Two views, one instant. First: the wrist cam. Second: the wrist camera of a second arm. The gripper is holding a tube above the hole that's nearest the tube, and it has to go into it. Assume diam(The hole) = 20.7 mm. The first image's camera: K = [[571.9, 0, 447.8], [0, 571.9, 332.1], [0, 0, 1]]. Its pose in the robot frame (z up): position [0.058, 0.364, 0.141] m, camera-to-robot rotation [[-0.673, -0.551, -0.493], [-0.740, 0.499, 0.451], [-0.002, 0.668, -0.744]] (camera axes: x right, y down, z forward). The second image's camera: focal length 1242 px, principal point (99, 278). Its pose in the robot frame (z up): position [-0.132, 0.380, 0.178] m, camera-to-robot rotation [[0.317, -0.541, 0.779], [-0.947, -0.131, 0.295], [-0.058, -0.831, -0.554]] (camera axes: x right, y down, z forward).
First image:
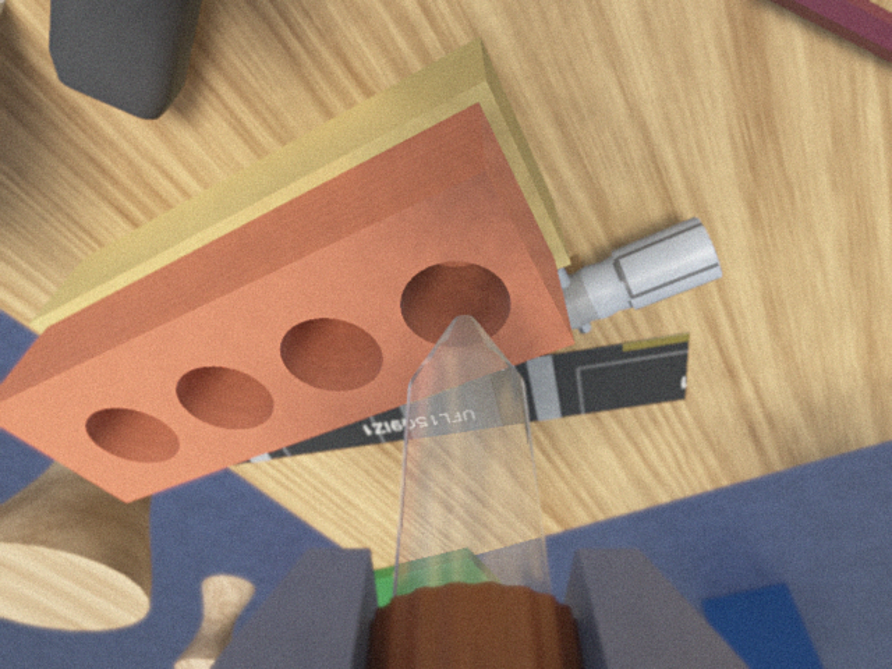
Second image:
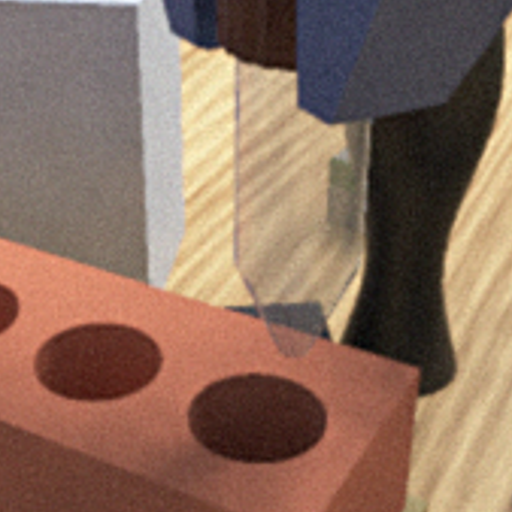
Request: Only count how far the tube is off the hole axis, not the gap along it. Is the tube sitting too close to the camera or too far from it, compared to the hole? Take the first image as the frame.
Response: Too close
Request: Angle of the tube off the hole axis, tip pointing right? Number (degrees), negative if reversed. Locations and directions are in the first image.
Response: 0
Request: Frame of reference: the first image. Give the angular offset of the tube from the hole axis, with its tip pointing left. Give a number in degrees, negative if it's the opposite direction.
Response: 0
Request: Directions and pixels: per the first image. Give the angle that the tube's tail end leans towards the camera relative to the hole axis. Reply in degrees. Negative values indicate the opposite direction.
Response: 0
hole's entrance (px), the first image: (455, 306)
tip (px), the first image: (464, 324)
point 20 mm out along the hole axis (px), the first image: (456, 386)
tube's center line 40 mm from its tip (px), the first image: (470, 556)
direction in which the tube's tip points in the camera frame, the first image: [0.00, -0.67, 0.74]
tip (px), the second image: (293, 349)
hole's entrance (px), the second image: (256, 416)
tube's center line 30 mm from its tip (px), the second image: (300, 164)
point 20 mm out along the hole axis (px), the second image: (258, 305)
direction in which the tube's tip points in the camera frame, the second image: [0.06, 0.83, 0.55]
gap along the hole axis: 11 mm
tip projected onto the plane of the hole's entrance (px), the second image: (291, 408)
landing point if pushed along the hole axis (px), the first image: (463, 284)
